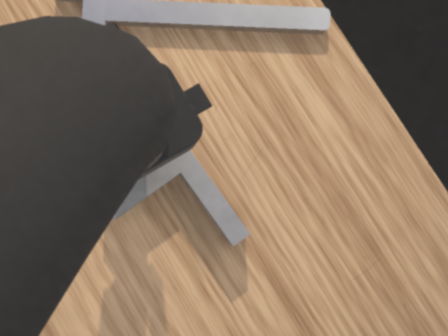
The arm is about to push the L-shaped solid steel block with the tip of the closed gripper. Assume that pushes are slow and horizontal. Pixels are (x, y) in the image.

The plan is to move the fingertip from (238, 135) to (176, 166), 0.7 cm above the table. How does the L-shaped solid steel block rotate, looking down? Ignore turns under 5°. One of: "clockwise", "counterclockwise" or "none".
counterclockwise
